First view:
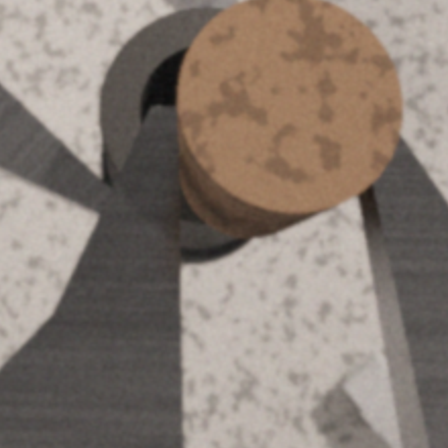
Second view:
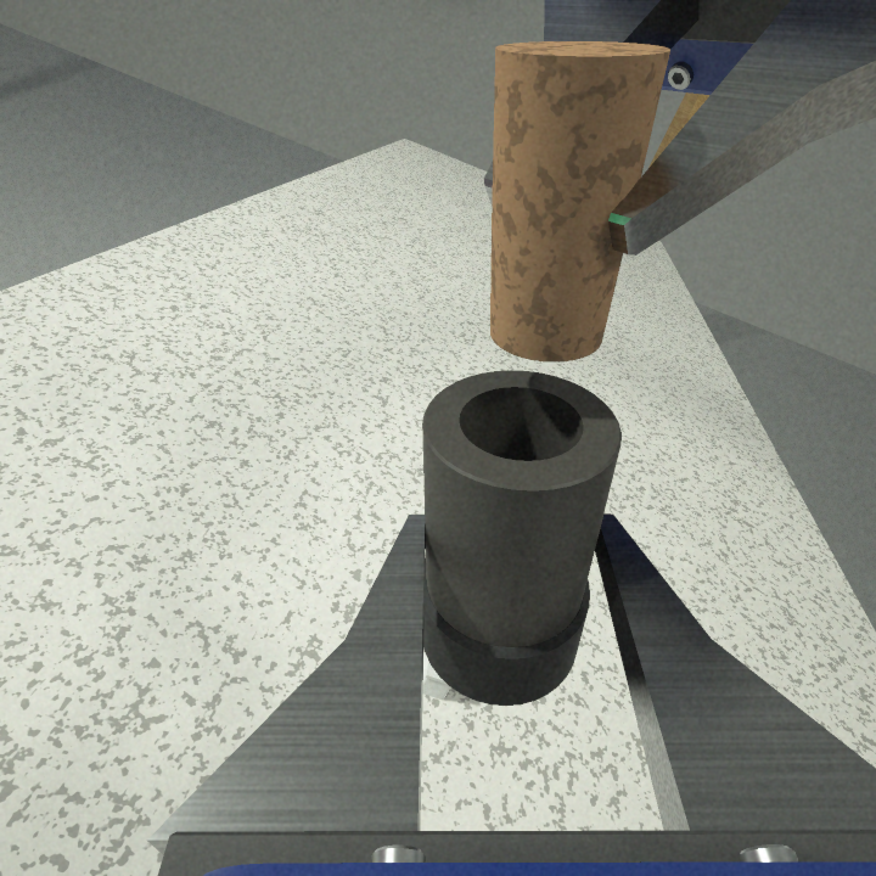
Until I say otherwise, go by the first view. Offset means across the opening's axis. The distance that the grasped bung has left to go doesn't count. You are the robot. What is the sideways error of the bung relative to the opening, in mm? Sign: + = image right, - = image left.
+4 mm
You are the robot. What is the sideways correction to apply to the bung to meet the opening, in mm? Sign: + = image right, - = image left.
-4 mm
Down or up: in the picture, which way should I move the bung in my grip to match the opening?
up
